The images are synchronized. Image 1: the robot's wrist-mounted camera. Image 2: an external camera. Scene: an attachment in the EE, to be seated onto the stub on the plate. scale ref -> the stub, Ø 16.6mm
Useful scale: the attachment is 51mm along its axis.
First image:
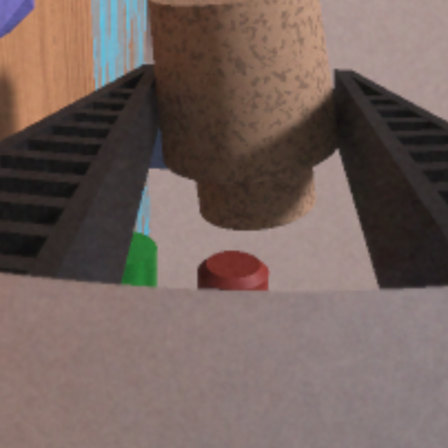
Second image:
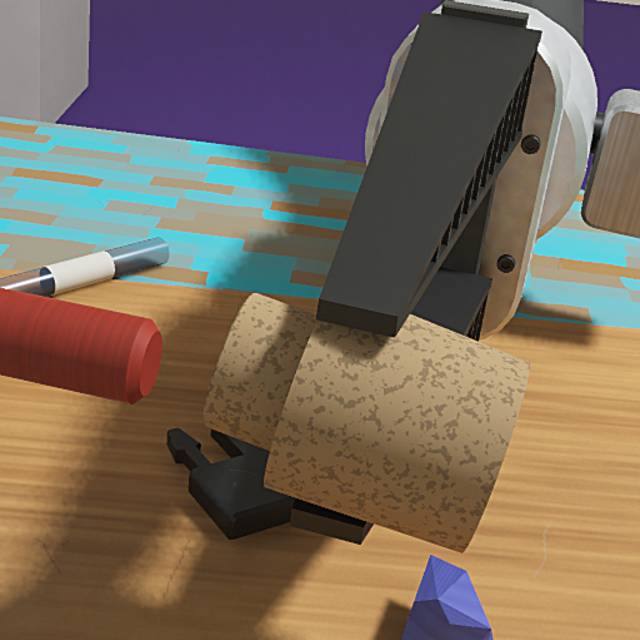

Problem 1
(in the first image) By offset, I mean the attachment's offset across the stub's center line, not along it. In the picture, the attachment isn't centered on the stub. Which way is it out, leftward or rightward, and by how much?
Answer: Rightward, 5 mm

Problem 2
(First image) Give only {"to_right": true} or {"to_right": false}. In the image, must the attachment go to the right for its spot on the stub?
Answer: {"to_right": false}

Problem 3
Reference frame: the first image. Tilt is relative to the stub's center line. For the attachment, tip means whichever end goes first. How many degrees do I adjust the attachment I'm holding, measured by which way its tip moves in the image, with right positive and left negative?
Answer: -8°

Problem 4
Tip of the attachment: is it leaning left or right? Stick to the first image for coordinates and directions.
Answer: Right.

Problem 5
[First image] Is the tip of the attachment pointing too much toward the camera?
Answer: Yes

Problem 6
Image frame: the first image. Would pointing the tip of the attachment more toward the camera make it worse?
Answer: Yes
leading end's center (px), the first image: [257, 205]
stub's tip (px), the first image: [233, 263]
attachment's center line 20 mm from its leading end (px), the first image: [248, 123]
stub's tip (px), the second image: [151, 363]
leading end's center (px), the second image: [230, 359]
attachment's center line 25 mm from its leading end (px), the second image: [358, 406]
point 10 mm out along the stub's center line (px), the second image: [201, 374]
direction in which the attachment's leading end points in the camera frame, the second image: [-0.93, -0.33, 0.15]
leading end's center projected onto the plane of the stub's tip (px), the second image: [151, 342]
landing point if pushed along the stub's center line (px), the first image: [255, 262]
